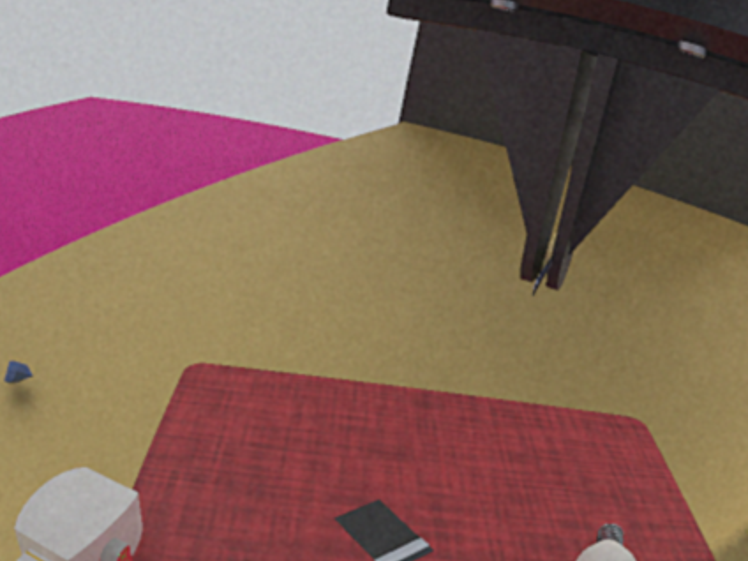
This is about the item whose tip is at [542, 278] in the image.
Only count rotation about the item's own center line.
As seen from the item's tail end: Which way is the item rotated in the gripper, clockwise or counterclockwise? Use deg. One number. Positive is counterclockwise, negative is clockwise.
15
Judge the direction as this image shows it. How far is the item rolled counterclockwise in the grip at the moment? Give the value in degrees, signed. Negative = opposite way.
-15
